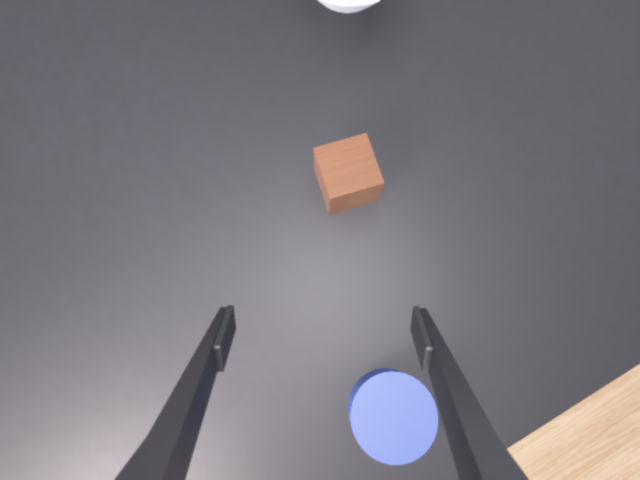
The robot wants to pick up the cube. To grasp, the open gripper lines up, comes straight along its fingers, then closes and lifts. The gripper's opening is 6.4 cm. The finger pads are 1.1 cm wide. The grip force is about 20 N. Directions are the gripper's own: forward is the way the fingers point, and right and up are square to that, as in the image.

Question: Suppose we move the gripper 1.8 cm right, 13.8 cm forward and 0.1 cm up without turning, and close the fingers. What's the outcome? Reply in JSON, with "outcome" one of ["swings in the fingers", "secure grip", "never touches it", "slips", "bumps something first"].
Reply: {"outcome": "never touches it"}
